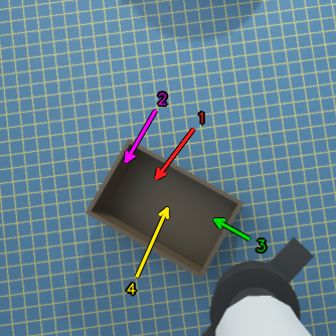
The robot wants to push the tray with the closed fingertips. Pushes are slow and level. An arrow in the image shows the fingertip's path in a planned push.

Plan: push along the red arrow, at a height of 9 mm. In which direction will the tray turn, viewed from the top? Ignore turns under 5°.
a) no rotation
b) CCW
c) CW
b

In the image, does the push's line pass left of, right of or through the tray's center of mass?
Left of it

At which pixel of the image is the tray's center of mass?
[169, 207]

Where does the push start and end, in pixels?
From [193, 129] to [156, 177]
